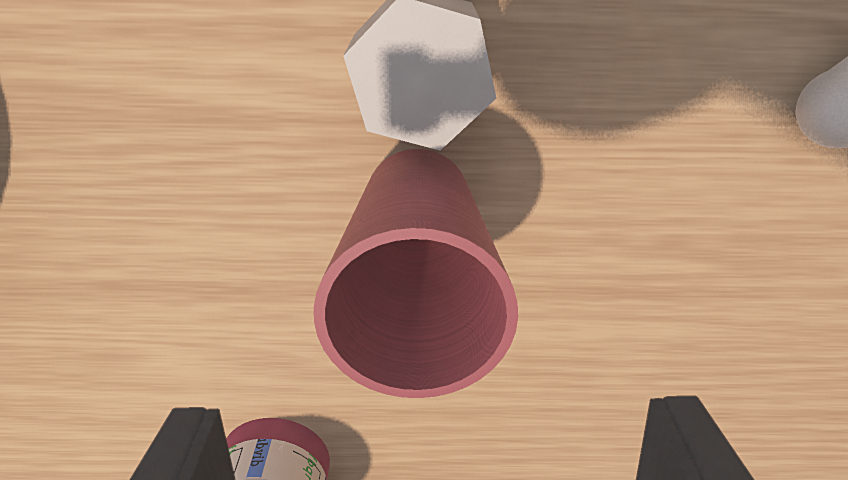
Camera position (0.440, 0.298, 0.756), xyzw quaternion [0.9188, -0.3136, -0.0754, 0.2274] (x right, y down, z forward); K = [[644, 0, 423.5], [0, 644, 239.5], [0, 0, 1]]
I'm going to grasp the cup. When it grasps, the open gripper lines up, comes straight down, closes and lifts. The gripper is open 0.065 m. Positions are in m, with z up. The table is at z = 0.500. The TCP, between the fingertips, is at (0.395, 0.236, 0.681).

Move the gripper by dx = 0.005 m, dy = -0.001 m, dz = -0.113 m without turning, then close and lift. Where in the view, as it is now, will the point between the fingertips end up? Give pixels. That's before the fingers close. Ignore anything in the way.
(443, 172)

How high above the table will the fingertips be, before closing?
0.068 m

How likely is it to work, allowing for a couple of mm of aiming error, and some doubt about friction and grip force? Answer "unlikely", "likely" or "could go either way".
unlikely
